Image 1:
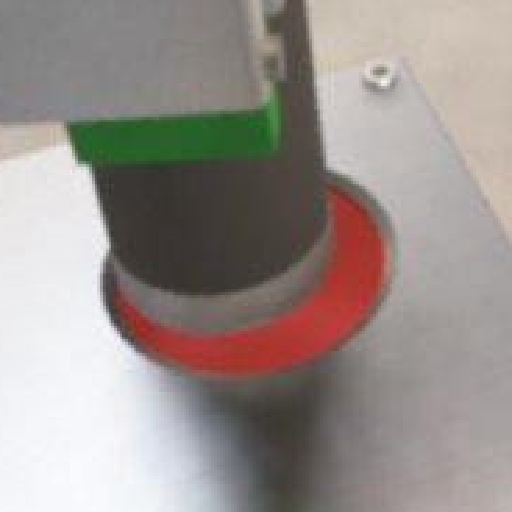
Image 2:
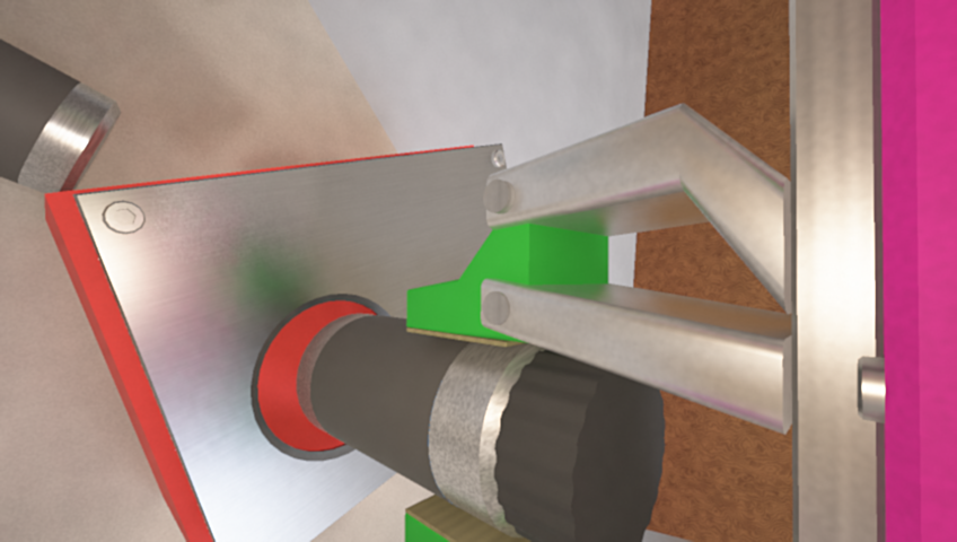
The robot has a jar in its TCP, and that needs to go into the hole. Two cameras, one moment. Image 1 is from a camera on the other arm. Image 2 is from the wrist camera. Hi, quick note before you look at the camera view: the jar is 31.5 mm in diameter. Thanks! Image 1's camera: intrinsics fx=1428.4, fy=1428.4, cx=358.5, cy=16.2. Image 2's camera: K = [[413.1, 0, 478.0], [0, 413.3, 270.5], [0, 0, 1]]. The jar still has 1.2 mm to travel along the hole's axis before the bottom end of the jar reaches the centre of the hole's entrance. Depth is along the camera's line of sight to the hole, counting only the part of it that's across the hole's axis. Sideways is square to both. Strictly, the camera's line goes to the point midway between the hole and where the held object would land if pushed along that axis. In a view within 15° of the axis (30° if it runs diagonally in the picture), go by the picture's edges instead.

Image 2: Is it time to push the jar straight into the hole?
Yes. It's lined up and straight, so push it straight in.
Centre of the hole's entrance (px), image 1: (249, 259)
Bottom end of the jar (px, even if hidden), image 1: (227, 259)
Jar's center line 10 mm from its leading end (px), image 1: (218, 209)
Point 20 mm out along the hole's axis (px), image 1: (231, 158)
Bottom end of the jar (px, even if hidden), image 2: (352, 371)
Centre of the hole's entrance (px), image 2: (339, 375)
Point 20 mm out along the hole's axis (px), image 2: (381, 389)
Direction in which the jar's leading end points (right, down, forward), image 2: [-0.72, 0.01, 0.69]
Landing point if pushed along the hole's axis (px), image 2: (349, 370)
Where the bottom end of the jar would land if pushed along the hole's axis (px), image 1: (228, 264)
